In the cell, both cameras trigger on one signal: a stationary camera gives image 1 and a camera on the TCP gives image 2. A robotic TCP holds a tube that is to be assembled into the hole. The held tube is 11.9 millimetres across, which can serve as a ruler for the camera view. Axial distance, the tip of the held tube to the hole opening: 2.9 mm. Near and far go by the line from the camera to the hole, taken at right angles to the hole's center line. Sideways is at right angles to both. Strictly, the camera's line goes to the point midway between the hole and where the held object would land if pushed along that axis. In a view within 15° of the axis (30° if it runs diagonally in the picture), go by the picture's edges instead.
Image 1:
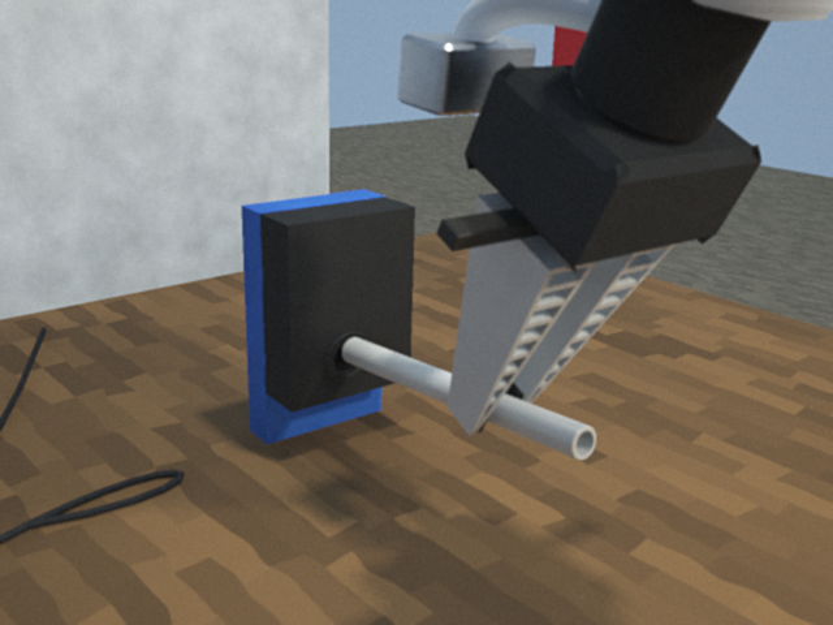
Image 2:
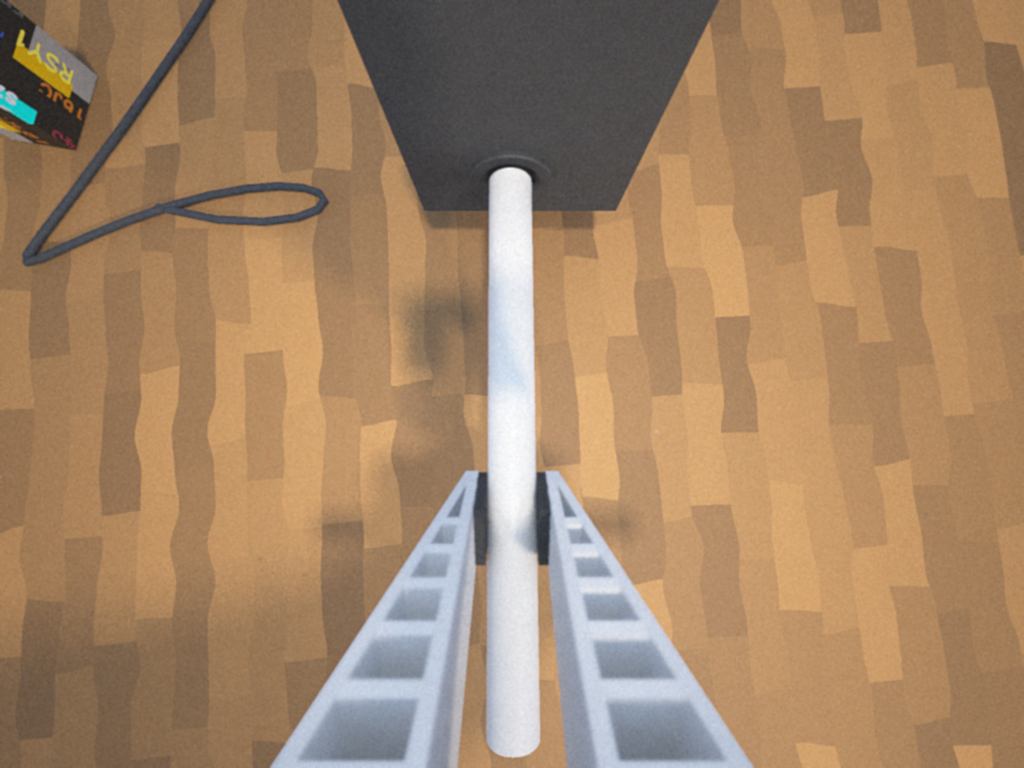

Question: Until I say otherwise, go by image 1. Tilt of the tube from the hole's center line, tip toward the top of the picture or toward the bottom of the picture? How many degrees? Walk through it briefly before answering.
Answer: Tip at x=353, y=350
50 mm back along its center line: x=421, y=377
If it were straight, that would be at x=421, y=389
The difference has a component of 10.0 px toward the top of the picture
At about 2.46 px/mm, that's 10.0 / 2.46 = 4.1 mm
Its back end leans asin(4.1 / 50) = 5° that way, so its tip points toward the bottom of the picture
Answer: down, 5°
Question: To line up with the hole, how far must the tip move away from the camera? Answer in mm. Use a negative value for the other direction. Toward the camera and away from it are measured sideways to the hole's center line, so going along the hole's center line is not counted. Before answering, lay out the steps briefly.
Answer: Image 1: tip at x=353, y=350, hole at x=349, y=358
Image 2: tip at x=510, y=182, hole at x=510, y=182
Let g be the gap along the axis, d the offset away from image 1's camera, and s the offset downward in image 1
s ≈ -3.9 mm
In image 1 it looks -0.5 mm out along the axis: 0.64 g + 0.77 d + 0.01 s = -0.5
In image 2 it looks -0.1 mm across the axis (right is positive): 0.8 d - 0.6 s = -0.1
Solving: g = 2.9 mm, d = -3.0 mm
Answer: +3.0
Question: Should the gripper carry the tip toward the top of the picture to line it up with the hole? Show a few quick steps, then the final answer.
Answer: Tip at x=353, y=350, hole at x=349, y=358
Gap along the axis ≈ 2.9 mm
Pushed straight in, it lands at x=349, y=348
Its miss has a component of 8.6 px toward the top of the picture
Scale that way ≈ 2.22 px/mm
Offset = 8.6 / 2.22 = 3.9 mm
Answer: no
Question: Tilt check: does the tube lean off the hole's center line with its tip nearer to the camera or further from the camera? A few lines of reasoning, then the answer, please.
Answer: If it were straight, the tube would be seen about 40° from end-on
It's seen about 37° from end-on
Its back end leans 40 - 37 = 3° nearer to the camera, so its tip points further from the camera
Answer: further
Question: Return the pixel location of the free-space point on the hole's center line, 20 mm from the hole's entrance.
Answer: x=375, y=373
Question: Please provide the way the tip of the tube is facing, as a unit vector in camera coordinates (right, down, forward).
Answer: [-0.61, -0.19, 0.77]
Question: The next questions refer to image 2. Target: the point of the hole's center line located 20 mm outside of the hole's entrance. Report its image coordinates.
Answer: x=510, y=248
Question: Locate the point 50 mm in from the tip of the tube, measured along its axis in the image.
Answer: x=511, y=353
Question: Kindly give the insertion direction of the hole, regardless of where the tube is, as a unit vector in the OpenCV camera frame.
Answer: [0.00, -1.00, 0.09]
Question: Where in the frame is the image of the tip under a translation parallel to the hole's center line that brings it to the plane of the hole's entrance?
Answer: x=510, y=173
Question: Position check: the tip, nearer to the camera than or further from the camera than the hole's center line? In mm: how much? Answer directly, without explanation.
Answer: nearer, 4.9 mm
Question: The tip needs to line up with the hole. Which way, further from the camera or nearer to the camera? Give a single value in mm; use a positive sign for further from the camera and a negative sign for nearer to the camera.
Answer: +4.9
